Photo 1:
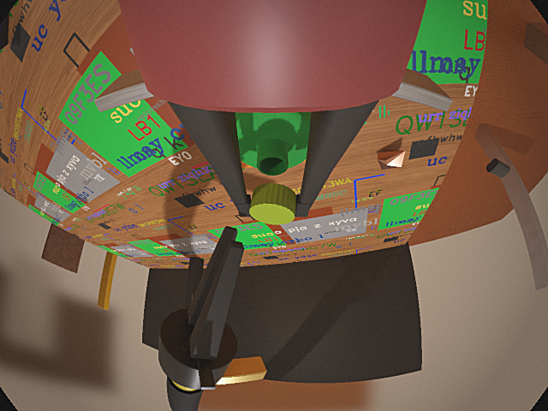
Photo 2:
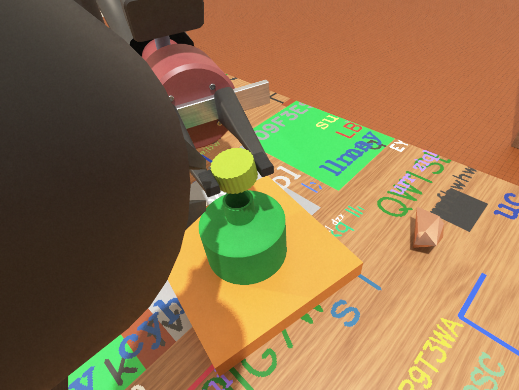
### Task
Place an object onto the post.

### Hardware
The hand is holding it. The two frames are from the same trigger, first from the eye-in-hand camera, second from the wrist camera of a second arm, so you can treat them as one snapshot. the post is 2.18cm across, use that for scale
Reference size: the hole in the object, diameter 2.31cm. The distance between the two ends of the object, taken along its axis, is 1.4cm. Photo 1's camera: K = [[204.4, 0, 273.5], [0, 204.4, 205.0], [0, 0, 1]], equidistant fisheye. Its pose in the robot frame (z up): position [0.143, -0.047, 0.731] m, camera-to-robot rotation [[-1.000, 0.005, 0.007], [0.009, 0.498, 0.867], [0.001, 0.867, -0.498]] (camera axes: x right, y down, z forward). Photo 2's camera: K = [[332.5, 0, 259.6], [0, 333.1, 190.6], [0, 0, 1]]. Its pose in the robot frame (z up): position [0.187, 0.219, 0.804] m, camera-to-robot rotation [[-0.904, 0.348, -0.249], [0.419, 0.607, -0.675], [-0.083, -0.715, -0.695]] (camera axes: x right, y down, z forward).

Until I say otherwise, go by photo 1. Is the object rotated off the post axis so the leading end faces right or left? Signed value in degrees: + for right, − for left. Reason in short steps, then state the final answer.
Leading end at [274, 195]
10 mm back along its center line: [272, 209]
If it were straight, that would be at [274, 209]
The difference has a component of 2.0 px left
At about 1.65 px/mm, that's 2.0 / 1.65 = 1.2 mm
Its tail end leans asin(1.2 / 10) = 7° that way, so its leading end points right
Answer: 7
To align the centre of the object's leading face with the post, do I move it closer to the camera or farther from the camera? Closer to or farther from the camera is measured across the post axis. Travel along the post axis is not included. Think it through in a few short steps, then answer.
Photo 1: leading end at [274, 195], post at [272, 166]
Photo 2: leading end at [237, 178], post at [237, 198]
Let g be the gap along the axis, d the offset away from photo 1's camera, and s the offset to the right in photo 1
s ≈ 1.4 mm
In photo 1 it looks 18.5 mm out along the axis: 0.76 g + 0.65 d = 18.5
In photo 2 it looks 13.4 mm out along the axis: 0.71 g - 0.68 d + 0.17 s = 13.4
Solving: g = 21.6 mm, d = 3.2 mm
Answer: Closer
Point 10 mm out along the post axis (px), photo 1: [272, 177]
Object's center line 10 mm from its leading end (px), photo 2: [233, 167]
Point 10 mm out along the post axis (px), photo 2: [235, 188]
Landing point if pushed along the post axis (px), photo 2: [241, 201]
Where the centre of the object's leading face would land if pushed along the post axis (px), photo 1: [274, 169]
